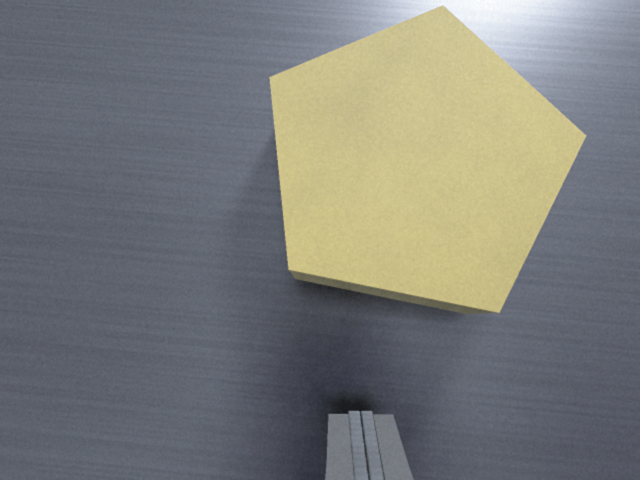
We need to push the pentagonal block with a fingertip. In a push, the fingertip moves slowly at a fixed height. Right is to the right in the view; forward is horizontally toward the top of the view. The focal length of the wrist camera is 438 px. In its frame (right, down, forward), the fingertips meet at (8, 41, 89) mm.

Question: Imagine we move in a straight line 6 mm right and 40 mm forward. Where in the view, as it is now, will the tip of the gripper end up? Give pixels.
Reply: (384, 245)

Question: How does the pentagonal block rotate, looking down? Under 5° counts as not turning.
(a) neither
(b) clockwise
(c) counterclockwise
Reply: a

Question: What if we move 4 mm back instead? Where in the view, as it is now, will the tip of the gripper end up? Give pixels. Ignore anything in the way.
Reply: (359, 458)
